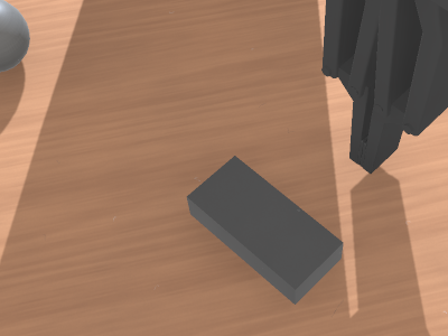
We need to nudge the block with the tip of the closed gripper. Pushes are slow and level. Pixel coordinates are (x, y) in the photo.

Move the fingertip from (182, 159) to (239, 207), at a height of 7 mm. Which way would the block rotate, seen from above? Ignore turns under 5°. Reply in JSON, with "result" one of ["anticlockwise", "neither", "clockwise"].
{"result": "neither"}
